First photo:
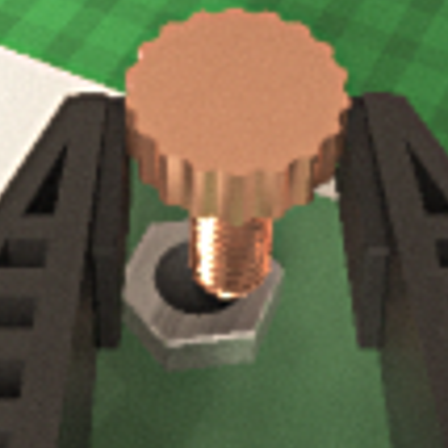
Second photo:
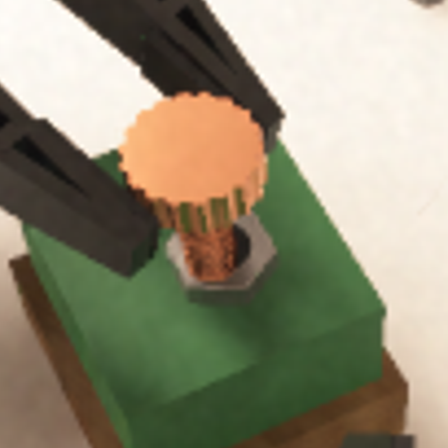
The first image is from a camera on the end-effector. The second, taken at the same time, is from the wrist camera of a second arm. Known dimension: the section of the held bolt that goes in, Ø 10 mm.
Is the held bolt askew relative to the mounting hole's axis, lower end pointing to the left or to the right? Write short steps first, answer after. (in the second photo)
Lower end at [212, 262]
30 mm back along its center line: [193, 159]
If it were straight, that would be at [200, 162]
The difference has a component of 6.8 px to the left
At about 6.0 px/mm, that's 6.8 / 6.0 = 1.1 mm
Its tail end leans asin(1.1 / 30) = 2° that way, so its lower end points to the right
So: Right
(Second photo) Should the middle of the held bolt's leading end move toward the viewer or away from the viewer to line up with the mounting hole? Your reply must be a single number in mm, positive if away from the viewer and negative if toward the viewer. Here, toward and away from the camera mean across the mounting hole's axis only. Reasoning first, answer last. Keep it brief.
The second photo: lower end at [212, 262], mounting hole at [220, 246]
The first photo: lower end at [230, 265], mounting hole at [200, 275]
Let g be the gap along the axis, d the offset away from the second photo's camera, and s the offset to the right in the second photo
s ≈ -1.9 mm
In the second photo it looks -2.7 mm out along the axis: 0.57 g + 0.82 d = -2.7
In the first photo it looks 1.3 mm out along the axis: 0.59 g - 0.6 d + 0.54 s = 1.3
Solving: g = 0.3 mm, d = -3.5 mm
So: 3.5
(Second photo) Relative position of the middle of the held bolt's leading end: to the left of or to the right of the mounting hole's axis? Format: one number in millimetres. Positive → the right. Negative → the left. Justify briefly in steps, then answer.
Lower end at [212, 262], mounting hole at [220, 246]
Gap along the axis ≈ 0.4 mm
Pushed straight in, it lands at [212, 263]
Its miss has a component of 10.0 px to the left
Scale that way ≈ 5.4 px/mm
Offset = 10.0 / 5.4 = 1.9 mm
So: -1.9
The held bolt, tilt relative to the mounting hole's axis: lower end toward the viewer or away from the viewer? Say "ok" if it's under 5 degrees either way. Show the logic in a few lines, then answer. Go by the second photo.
Lower end at [212, 262]
30 mm back along its center line: [193, 159]
If it were straight, that would be at [200, 162]
The difference has a component of 3.9 px away from the viewer
At about 4.74 px/mm, that's 3.9 / 4.74 = 0.8 mm
Its tail end leans asin(0.8 / 30) = 2° that way, so its lower end points toward the viewer
So: ok
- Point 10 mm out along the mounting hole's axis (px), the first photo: [199, 225]
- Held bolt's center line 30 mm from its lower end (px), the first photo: [236, 107]
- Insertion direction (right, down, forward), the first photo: [0.00, 0.74, 0.68]
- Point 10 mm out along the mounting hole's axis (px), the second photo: [217, 215]
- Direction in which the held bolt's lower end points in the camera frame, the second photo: [-0.01, 0.53, 0.85]
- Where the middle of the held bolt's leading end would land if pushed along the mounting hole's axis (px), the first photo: [229, 267]
